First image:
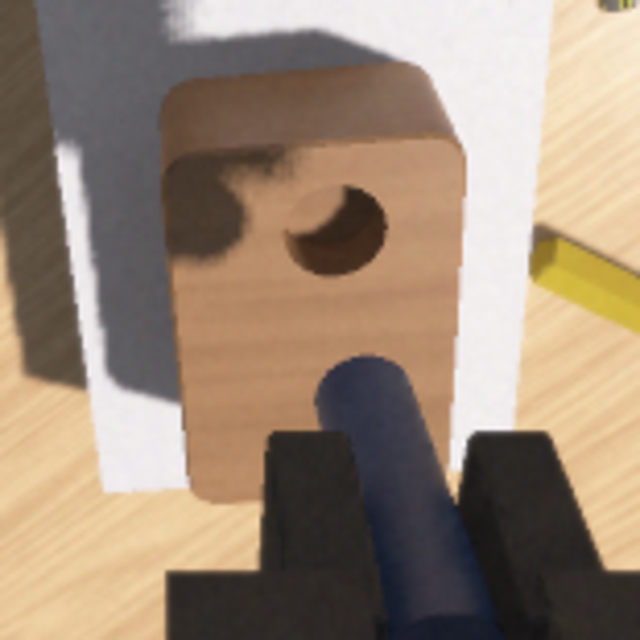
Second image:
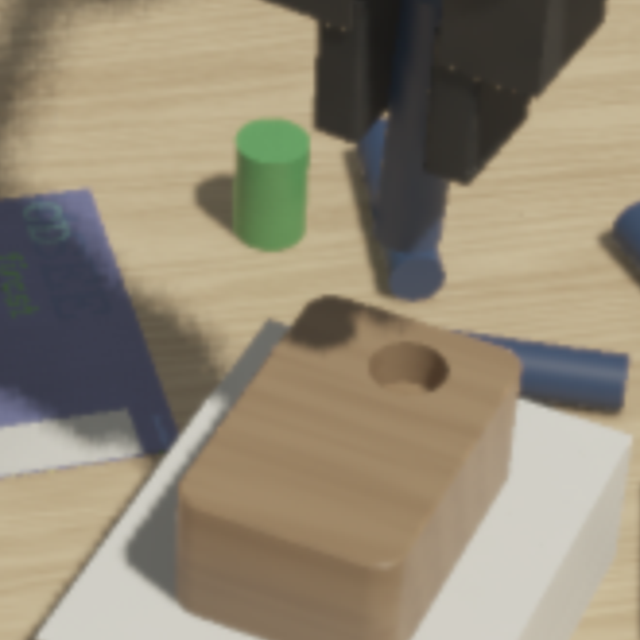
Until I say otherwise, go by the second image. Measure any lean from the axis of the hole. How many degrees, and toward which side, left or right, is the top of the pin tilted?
3 degrees, right
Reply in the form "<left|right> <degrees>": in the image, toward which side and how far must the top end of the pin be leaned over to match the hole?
left 3
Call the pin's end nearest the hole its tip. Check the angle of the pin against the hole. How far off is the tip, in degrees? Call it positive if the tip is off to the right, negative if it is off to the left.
-3°
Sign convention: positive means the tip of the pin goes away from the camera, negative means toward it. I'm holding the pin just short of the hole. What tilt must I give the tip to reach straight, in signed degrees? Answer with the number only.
3
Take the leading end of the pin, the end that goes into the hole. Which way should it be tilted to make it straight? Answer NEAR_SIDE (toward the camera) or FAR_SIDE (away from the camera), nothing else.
FAR_SIDE
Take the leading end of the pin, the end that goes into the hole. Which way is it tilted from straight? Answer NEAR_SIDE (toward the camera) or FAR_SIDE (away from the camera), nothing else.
NEAR_SIDE
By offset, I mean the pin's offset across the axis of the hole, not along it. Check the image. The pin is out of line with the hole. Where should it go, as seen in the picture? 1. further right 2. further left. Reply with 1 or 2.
1
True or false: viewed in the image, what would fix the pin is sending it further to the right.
True
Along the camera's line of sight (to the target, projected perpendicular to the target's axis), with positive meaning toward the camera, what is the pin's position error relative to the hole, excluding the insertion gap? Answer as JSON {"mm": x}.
{"mm": 4}
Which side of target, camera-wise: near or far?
Near.
